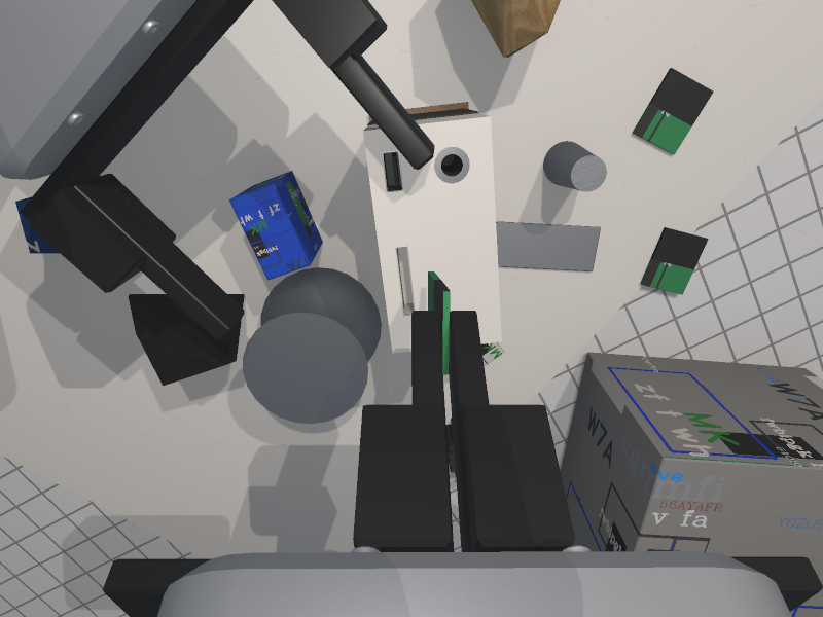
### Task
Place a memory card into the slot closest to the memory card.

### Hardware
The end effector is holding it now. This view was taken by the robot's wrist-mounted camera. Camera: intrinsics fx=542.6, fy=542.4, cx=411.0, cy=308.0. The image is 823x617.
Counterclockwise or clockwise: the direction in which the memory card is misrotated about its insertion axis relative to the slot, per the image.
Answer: clockwise

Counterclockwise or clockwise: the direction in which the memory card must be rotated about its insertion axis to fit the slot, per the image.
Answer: counterclockwise

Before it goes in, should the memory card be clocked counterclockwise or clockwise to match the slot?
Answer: counterclockwise

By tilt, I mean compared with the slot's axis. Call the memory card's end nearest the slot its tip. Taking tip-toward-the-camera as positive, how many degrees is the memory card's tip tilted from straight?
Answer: -8 degrees

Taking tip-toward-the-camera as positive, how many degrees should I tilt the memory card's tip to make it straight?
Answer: 8 degrees

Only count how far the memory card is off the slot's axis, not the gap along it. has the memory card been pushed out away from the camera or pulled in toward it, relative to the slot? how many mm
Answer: pushed out away from the camera, 4 mm

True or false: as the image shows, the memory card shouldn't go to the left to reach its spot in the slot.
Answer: False

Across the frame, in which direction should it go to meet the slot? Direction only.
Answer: left

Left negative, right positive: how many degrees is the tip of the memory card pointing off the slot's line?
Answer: -5°

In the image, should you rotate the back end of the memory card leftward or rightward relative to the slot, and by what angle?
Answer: Leftward, 5°

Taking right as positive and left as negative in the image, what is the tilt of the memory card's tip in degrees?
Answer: -5°
